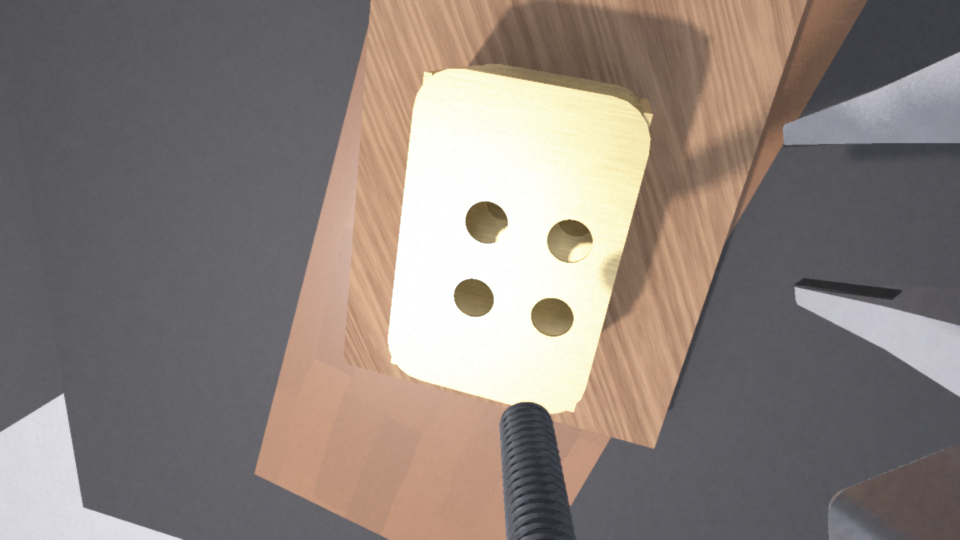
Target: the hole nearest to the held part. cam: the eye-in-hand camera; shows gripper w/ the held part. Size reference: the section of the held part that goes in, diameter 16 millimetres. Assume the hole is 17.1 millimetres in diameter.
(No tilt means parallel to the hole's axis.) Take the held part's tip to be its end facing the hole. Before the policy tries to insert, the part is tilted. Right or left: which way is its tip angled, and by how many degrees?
Left, 14 degrees

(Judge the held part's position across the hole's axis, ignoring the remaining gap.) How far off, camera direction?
4 mm too far from the camera.

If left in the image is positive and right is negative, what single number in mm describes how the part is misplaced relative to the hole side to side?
-1 mm

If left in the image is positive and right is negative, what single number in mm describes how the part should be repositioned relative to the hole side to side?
+1 mm

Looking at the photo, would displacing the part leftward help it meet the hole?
Yes
